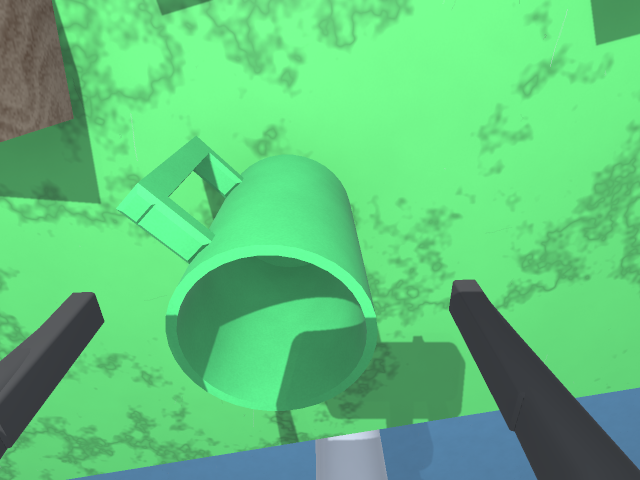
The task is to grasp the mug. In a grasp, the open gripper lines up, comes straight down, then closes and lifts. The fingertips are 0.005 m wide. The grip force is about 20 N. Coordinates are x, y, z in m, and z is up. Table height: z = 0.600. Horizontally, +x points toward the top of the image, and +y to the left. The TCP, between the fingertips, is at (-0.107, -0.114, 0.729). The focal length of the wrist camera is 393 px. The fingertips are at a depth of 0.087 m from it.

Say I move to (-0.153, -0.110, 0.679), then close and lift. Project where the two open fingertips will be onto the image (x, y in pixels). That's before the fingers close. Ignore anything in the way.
(183, 327) and (382, 320)

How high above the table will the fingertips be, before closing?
0.079 m

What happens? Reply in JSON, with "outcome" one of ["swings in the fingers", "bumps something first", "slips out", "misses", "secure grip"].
{"outcome": "secure grip"}
